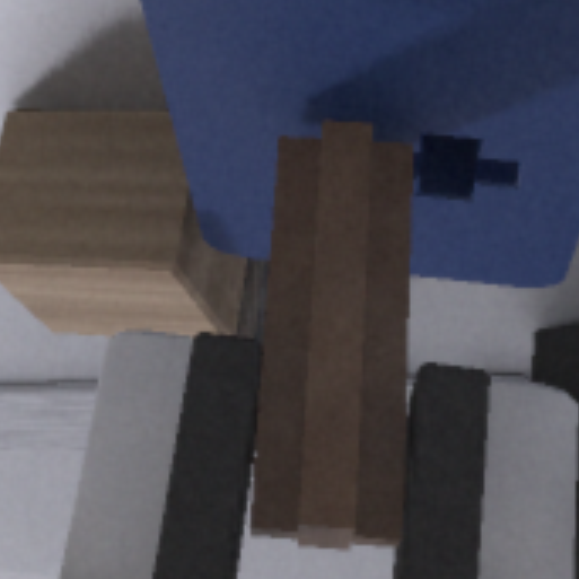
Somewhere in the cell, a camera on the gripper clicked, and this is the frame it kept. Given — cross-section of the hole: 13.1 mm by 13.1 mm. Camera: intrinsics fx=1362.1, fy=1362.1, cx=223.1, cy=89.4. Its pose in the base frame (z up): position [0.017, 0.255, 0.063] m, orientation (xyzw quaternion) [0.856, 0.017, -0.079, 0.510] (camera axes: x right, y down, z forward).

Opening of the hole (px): (449, 168)
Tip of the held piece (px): (345, 149)
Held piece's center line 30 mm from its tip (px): (327, 484)
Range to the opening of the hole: 13.1 cm
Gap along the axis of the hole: 1.9 mm
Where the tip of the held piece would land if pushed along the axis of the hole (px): (347, 131)

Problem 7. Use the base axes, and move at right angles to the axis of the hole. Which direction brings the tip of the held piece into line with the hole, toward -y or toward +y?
-y

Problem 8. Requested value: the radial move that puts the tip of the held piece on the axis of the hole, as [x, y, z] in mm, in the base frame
[9.8, -5.4, 0.0]

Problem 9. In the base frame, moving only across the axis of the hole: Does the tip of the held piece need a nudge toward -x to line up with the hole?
No

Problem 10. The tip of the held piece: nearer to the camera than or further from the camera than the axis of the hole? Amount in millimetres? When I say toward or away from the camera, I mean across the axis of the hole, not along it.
Nearer, 5.6 mm

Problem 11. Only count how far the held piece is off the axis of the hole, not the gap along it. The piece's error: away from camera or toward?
Toward the camera.

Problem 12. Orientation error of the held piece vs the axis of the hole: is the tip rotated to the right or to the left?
Left

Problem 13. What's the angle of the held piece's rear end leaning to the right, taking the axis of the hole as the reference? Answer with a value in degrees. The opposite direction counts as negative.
4

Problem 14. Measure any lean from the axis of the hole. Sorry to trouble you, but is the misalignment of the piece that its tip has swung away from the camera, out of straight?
No
